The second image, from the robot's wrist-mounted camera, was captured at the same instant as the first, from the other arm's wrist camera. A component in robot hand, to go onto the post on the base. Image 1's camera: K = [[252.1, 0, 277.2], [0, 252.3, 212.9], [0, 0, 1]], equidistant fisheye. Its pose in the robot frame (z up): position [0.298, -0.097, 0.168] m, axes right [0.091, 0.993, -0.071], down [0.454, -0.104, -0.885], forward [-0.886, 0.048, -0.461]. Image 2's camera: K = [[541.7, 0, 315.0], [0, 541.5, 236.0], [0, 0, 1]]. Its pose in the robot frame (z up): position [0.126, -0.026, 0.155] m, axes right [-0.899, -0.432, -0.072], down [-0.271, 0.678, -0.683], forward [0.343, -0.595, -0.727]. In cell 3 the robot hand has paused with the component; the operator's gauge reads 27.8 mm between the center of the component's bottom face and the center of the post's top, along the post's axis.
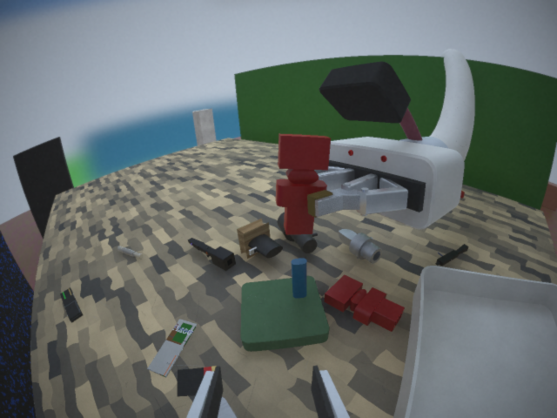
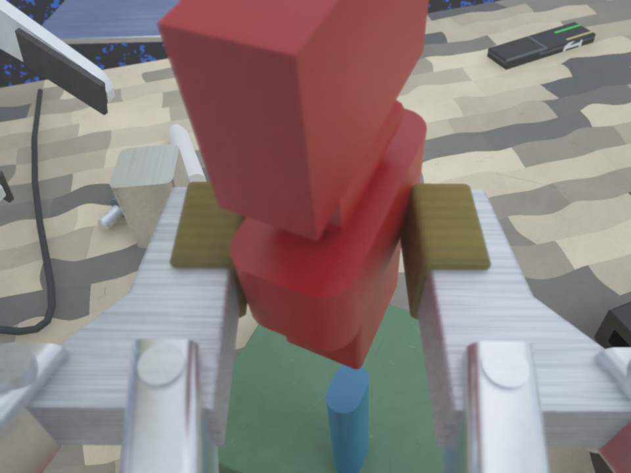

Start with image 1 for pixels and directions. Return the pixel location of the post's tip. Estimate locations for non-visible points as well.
[298, 261]
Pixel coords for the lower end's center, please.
[297, 229]
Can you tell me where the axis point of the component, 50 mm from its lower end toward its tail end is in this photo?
[303, 158]
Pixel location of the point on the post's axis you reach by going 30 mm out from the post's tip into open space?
[297, 227]
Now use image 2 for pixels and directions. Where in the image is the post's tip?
[347, 387]
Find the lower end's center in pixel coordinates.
[343, 311]
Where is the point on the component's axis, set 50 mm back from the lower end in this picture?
[328, 75]
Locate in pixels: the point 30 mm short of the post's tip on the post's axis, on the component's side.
[342, 303]
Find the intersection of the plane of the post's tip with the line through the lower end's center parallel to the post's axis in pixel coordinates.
[347, 387]
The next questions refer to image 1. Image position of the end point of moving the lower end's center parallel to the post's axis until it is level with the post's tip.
[298, 261]
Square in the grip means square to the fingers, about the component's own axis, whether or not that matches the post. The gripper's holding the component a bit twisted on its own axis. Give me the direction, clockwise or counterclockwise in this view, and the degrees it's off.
Clockwise, 25°
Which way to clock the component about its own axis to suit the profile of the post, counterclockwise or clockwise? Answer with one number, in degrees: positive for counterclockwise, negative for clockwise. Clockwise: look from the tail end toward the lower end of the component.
0
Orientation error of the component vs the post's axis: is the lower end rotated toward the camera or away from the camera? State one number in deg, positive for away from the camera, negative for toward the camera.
-4
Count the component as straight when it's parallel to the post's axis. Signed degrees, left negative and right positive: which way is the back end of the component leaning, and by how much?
+6°
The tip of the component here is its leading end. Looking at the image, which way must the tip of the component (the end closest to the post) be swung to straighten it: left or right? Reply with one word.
right
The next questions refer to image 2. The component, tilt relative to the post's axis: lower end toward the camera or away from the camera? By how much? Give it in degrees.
away, 7°
